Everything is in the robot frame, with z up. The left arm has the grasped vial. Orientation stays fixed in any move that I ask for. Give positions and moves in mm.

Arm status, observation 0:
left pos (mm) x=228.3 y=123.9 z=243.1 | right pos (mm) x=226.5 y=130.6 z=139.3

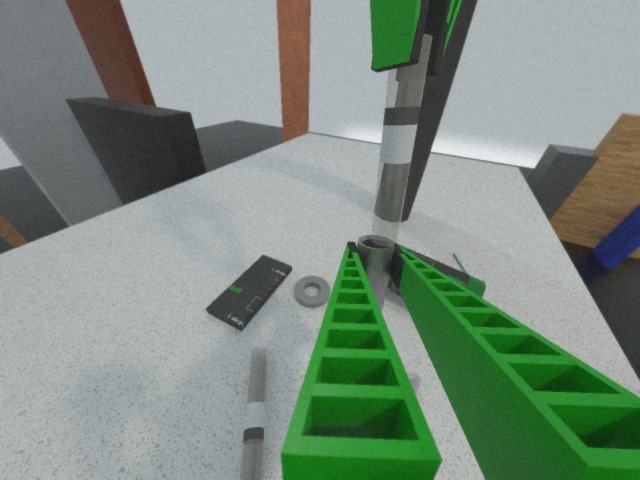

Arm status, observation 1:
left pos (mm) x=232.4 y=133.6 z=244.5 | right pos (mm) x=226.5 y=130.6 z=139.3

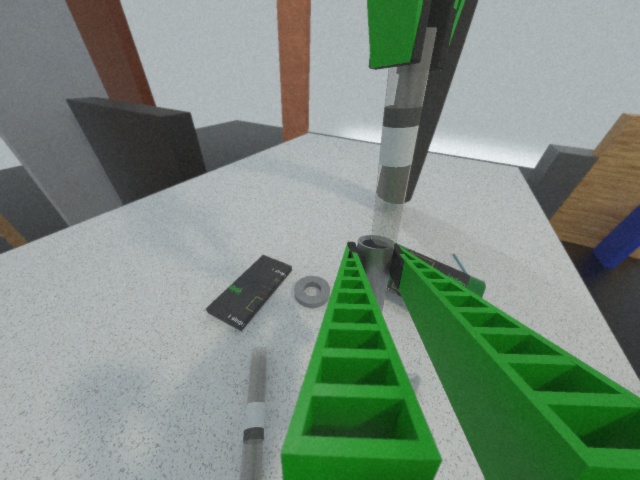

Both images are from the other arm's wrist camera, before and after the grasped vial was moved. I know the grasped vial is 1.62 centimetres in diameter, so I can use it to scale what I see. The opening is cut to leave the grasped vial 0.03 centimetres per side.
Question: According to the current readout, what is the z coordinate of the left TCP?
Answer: 244.5
